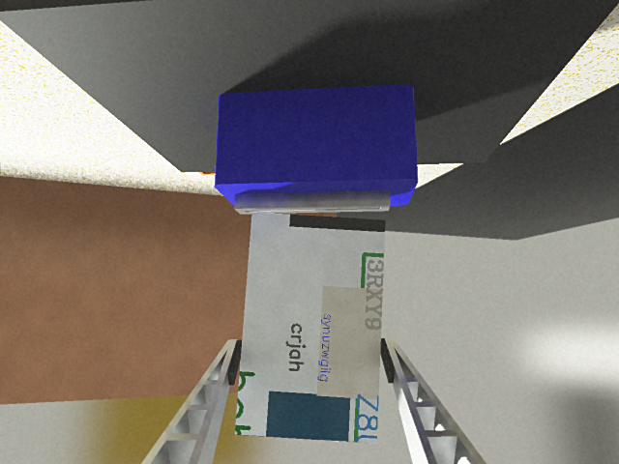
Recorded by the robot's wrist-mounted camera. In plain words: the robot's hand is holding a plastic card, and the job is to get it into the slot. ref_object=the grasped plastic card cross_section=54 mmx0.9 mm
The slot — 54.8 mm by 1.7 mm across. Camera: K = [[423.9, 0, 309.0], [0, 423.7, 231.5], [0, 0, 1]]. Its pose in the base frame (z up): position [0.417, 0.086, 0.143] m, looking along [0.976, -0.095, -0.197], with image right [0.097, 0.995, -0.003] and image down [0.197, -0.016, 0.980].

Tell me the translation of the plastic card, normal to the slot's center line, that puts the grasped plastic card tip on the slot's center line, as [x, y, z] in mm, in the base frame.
[0.1, -2.7, 0.0]
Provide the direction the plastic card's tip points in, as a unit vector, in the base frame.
[-0.07, 0.06, -1.00]
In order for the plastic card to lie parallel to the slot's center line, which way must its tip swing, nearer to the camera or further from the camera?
further
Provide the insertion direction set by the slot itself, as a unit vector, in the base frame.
[0.00, 0.00, -1.00]
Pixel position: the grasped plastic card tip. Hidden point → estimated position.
(318, 216)
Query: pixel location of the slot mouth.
(311, 209)
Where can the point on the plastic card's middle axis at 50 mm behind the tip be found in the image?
(311, 342)
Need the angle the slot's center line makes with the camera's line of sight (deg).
75.6°
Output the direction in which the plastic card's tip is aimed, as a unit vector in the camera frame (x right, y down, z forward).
[0.06, -0.99, 0.12]
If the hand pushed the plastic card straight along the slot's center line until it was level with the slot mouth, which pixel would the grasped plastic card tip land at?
(318, 209)
